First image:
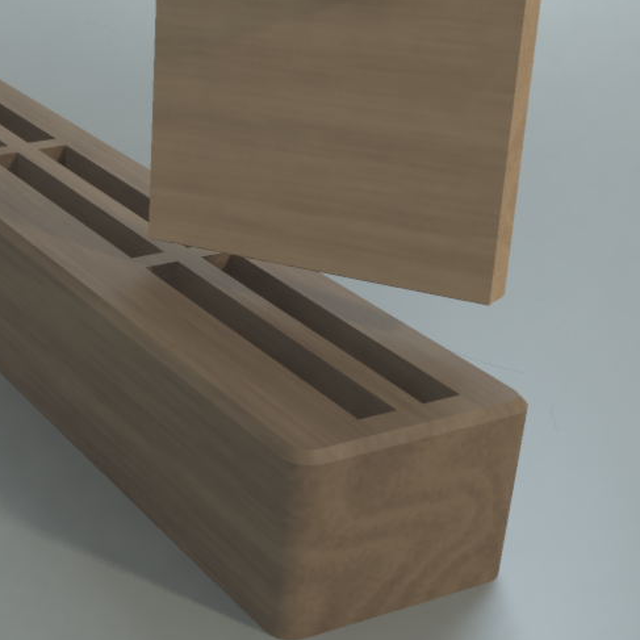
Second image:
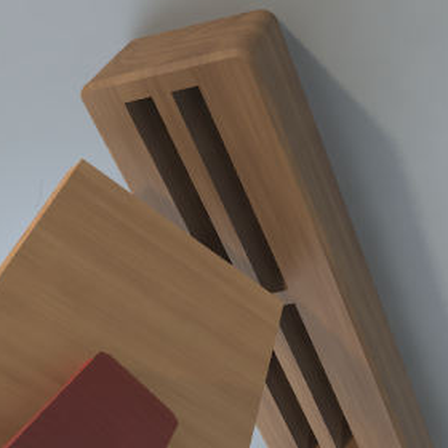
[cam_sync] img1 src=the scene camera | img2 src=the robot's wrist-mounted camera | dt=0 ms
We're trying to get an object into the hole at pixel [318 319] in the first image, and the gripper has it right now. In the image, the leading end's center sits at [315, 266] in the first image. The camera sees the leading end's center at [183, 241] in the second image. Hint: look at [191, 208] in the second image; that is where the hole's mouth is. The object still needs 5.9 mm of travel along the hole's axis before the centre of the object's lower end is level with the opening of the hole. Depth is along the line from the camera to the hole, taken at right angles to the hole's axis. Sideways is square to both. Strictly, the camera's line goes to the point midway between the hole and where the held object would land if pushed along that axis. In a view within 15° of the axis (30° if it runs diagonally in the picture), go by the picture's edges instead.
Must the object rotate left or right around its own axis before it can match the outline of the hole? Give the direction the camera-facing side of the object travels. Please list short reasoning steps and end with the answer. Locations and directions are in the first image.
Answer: Across its leading end, its midline runs from [157, 235] to [496, 301]
Matched to the hole, that would run from [215, 221] to [438, 320]
So it's rolled about 27° right
Answer: Left
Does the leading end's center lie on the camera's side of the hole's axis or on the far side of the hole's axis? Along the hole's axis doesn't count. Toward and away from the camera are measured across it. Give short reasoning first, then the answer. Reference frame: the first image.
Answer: The first image: leading end at [315, 266], hole at [318, 319]
The second image: leading end at [183, 241], hole at [191, 208]
Let g be the gap along the axis, d the offset away from the first image's camera, and s the offset to the right in the first image
s ≈ -1.0 mm
In the first image it looks 7.0 mm out along the axis: 0.91 g + 0.41 d = 7.0
In the second image it looks 6.6 mm out along the axis: 0.59 g + 0.8 d + 0.1 s = 6.6
Solving: g = 5.9 mm, d = 4.0 mm
Answer: Far side
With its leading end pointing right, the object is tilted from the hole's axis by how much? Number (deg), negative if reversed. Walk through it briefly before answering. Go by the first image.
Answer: Leading end at [315, 266]
30 mm back along its center line: [332, 37]
If it were straight, that would be at [337, 42]
The difference has a component of 5.6 px left
At about 8.14 px/mm, that's 5.6 / 8.14 = 0.7 mm
Its back end leans asin(0.7 / 30) = 1° that way, so its leading end points right
Answer: 1
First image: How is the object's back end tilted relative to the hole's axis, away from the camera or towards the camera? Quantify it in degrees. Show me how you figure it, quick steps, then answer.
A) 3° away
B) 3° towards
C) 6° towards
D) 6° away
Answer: Leading end at [315, 266]
30 mm back along its center line: [332, 37]
If it were straight, that would be at [337, 42]
The difference has a component of 6.0 px away from the camera
At about 2.0 px/mm, that's 6.0 / 2.0 = 3.0 mm
Its back end leans asin(3.0 / 30) = 6° that way, so its leading end points towards the camera
Answer: D
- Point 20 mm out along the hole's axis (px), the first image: [332, 175]
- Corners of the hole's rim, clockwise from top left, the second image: [123, 103], [151, 96], [248, 298], [225, 303]
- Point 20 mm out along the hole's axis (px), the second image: [161, 267]
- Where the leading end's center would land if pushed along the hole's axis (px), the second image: [191, 225]
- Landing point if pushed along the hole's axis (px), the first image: [311, 306]
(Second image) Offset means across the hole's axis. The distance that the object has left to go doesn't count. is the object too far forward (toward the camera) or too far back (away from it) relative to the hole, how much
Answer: too far back, 3.8 mm
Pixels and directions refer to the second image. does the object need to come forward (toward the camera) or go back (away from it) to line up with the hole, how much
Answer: forward, 3.8 mm
